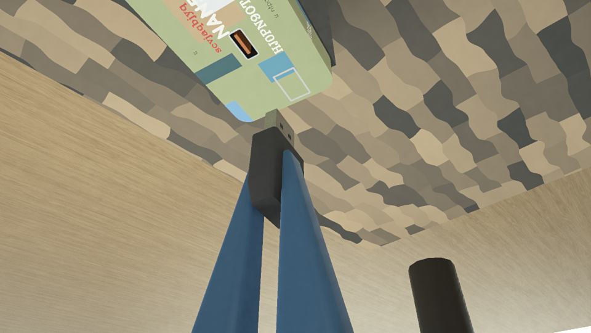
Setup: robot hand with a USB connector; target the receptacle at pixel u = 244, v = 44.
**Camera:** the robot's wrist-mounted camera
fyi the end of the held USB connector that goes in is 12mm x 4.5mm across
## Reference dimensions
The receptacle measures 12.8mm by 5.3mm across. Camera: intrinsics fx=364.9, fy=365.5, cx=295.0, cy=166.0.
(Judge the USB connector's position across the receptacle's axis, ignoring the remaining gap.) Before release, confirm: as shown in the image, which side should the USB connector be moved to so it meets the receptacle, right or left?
Left
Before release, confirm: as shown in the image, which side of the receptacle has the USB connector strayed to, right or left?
Right
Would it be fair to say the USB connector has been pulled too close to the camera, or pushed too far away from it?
pushed
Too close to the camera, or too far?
Too far.
